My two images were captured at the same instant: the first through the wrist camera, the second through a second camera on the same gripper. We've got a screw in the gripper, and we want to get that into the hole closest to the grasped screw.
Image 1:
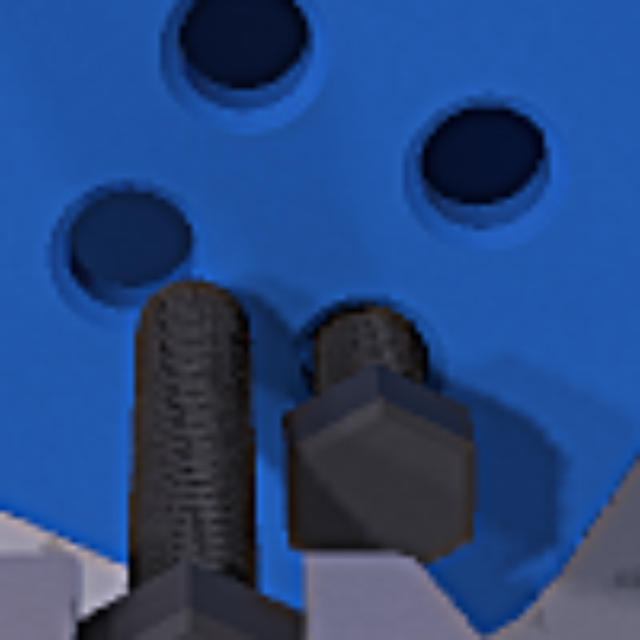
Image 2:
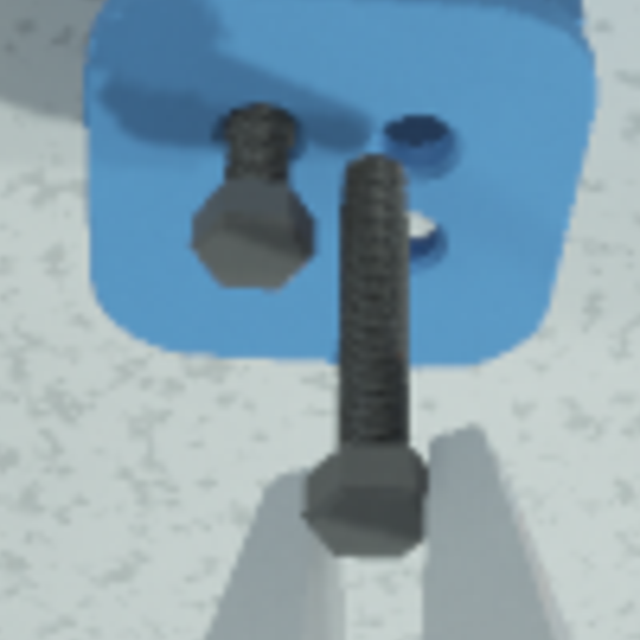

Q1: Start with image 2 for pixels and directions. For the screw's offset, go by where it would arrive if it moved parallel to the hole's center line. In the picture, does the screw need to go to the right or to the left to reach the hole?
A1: It needs to go to the right.
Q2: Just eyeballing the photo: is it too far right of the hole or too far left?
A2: It's too far left.
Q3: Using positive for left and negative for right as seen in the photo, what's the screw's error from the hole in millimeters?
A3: +3.8 mm
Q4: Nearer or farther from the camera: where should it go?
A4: farther
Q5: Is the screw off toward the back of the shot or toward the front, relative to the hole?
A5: Toward the front
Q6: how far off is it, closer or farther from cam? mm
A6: closer, 0.7 mm
